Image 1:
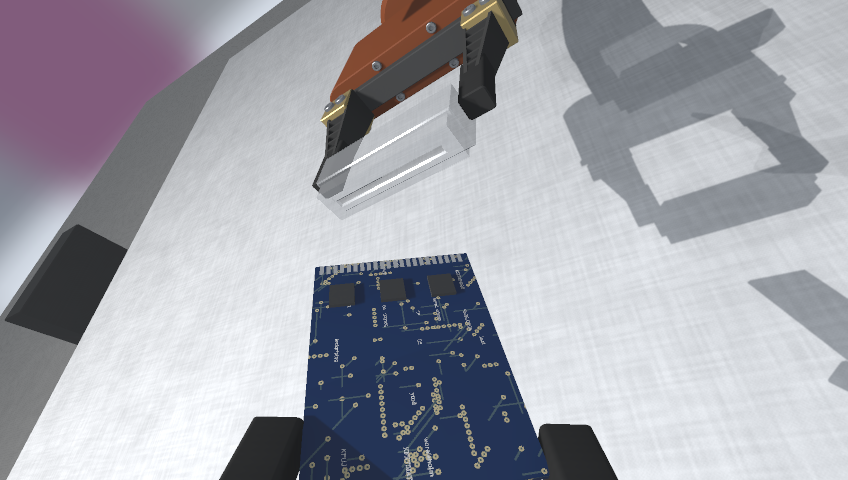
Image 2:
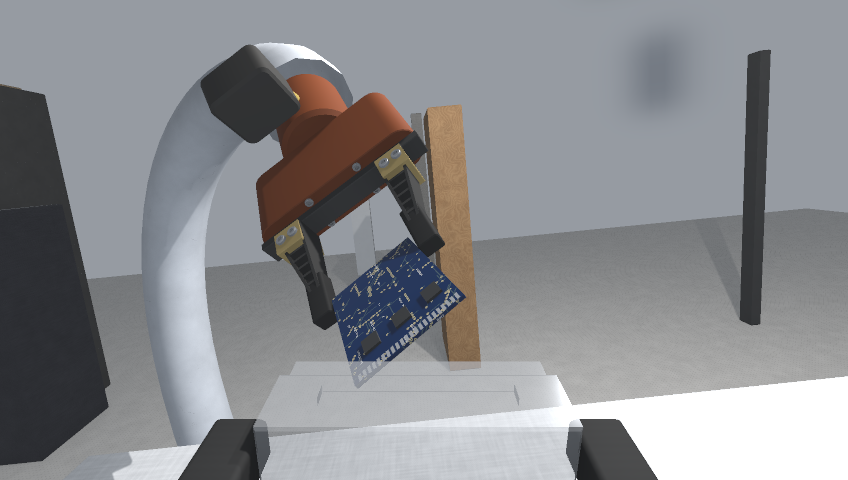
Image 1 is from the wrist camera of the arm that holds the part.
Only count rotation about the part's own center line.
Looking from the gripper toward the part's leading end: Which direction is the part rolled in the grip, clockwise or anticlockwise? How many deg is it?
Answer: 0°
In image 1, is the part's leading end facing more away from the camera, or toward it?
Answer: Away
